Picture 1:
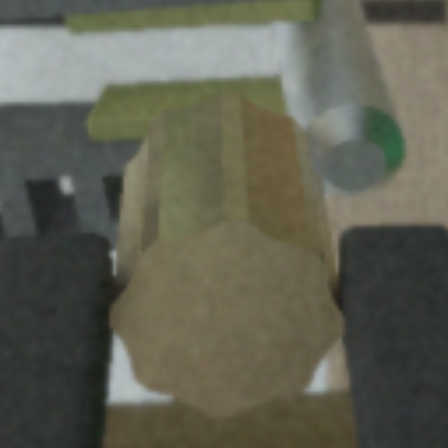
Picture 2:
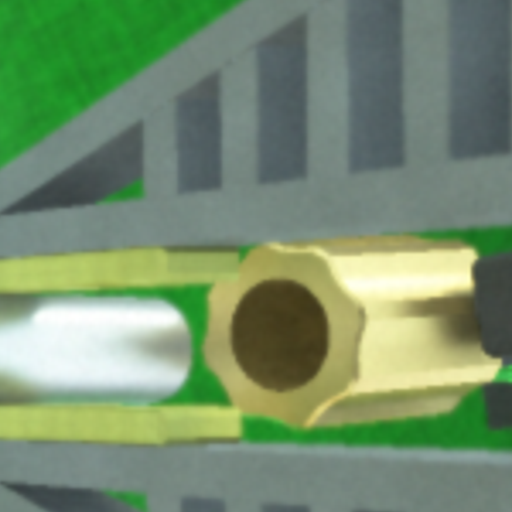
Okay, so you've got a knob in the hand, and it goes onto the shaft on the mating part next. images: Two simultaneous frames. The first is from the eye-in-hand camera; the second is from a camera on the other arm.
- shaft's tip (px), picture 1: (354, 165)
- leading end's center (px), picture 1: (223, 179)
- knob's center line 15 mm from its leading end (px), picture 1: (226, 304)
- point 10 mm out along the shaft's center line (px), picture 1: (376, 249)
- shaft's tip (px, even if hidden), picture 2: (162, 351)
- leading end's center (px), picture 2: (278, 335)
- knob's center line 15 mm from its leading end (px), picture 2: (406, 325)
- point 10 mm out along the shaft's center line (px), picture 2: (244, 352)
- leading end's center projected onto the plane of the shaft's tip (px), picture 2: (271, 334)
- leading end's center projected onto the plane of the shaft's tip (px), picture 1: (222, 172)
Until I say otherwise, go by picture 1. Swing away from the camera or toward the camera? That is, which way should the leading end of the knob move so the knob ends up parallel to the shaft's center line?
toward
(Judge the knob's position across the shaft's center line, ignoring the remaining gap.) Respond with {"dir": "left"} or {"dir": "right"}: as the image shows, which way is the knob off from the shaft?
{"dir": "left"}
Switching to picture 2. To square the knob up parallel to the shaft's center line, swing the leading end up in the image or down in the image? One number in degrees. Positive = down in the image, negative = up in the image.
-4
